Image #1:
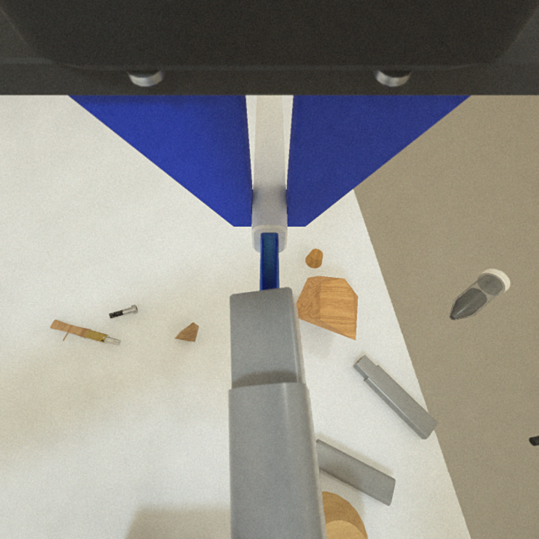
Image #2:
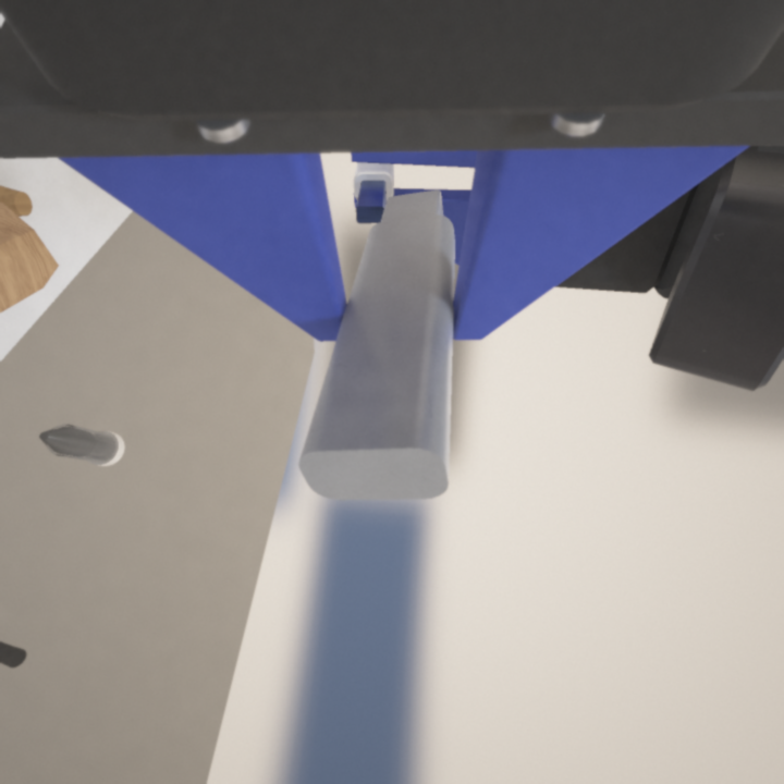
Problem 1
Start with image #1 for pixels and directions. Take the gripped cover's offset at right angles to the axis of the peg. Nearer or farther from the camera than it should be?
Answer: nearer
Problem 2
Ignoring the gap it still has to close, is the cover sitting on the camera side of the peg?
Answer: Yes
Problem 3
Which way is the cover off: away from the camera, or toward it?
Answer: toward
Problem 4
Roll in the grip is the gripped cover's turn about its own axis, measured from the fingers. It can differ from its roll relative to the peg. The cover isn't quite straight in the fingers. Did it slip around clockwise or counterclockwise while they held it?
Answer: It slipped around counterclockwise, 10 degrees.
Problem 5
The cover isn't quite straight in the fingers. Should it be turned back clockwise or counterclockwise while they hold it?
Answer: It should be turned back clockwise, 10 degrees.
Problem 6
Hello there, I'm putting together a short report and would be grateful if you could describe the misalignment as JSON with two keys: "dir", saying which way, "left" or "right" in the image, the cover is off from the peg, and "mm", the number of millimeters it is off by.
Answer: {"dir": "left", "mm": 0.7}
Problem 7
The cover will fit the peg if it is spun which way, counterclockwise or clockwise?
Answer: clockwise
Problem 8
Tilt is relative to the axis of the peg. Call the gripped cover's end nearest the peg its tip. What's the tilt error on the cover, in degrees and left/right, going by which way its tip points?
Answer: 4° left
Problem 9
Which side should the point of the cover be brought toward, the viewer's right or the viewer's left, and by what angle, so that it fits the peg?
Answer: The viewer's right, 4°
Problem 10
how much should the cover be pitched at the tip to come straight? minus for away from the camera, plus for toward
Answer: -6°
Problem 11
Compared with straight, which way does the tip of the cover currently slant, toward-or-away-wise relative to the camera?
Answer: Toward the camera
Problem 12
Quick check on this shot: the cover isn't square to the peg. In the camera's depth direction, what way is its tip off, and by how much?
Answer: Toward the camera, 6°
